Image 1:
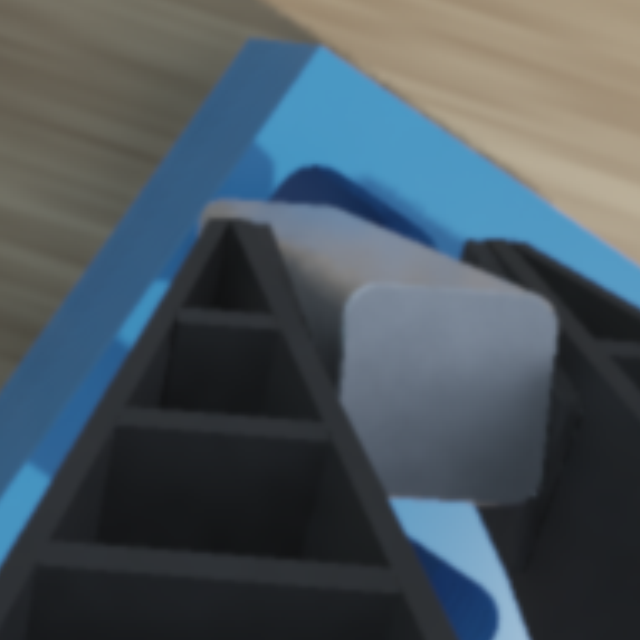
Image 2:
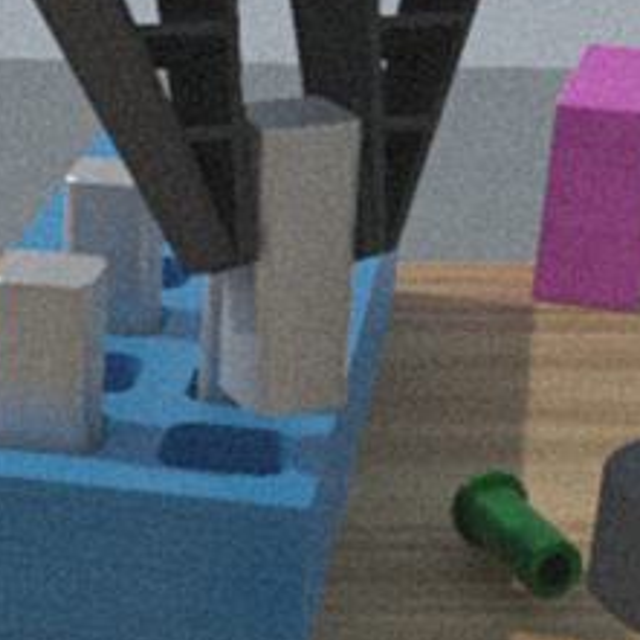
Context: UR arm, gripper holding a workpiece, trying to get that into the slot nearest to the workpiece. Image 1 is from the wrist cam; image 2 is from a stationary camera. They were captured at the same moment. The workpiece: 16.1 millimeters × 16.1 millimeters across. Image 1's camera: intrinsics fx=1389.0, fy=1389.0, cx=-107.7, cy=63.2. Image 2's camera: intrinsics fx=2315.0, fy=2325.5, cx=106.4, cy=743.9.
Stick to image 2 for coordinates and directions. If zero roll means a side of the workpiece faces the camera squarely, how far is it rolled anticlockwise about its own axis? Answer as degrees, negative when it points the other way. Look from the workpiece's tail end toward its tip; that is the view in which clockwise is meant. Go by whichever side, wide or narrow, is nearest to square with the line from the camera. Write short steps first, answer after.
Across its tip, its midline runs from [234, 401] to [329, 388]
Square to the camera, that would run from [230, 393] to [333, 396]
So it's rolled about 24° anticlockwise
=> 24

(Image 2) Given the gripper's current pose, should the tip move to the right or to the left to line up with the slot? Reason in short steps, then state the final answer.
Tip at [282, 395], slot at [226, 448]
Gap along the axis ≈ 8.3 mm
Pushed straight in, it lands at [278, 445]
Its miss has a component of 51.6 px to the right
Scale that way ≈ 6.35 px/mm
Offset = 51.6 / 6.35 = 8.1 mm
=> Left

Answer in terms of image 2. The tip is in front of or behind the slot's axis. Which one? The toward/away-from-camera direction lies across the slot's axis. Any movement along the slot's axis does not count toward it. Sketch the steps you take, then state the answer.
Image 2: tip at [282, 395], slot at [226, 448]
Image 1: tip at [269, 278], slot at [327, 275]
Let g be the gap along the axis, d the offset away from image 2's camera, and s the offset to the right in image 2
s ≈ 8.1 mm
In image 2 it looks 8.8 mm out along the axis: 0.93 g + 0.36 d = 8.8
In image 1 it looks 3.6 mm across the axis (down is positive): 1.0 d + 0.09 s = 3.6
Solving: g = 8.4 mm, d = 2.9 mm
=> Behind

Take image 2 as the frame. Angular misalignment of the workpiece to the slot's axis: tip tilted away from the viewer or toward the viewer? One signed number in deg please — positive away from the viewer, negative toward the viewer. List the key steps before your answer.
If it were straight, the workpiece would be seen about 70° from end-on
It's seen about 69° from end-on
Its tail end leans 70 - 69 = 1° toward the viewer, so its tip points away from the viewer
=> 1

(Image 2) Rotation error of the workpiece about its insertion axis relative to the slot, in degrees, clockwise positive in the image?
-30
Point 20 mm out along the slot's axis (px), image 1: [388, 316]
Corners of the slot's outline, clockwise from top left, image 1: [305, 147], [457, 252], [349, 402], [198, 298]
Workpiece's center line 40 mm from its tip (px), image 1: [424, 381]
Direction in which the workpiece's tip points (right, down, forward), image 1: [-0.03, -0.04, 1.00]
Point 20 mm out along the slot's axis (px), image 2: [234, 325]
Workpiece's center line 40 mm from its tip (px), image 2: [293, 139]
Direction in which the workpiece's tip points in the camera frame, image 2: [0.00, 0.87, 0.50]
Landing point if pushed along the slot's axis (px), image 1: [250, 263]

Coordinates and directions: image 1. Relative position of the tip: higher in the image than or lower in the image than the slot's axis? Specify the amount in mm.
Higher, 1.4 mm

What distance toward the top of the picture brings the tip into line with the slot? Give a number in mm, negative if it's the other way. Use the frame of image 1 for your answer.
-1.4
